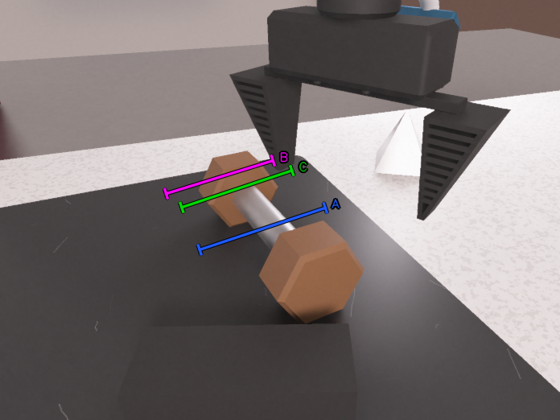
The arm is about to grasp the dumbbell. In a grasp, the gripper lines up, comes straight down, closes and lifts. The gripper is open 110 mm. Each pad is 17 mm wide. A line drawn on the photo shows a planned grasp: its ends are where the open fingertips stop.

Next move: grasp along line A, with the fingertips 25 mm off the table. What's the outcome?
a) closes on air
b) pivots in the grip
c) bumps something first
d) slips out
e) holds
e
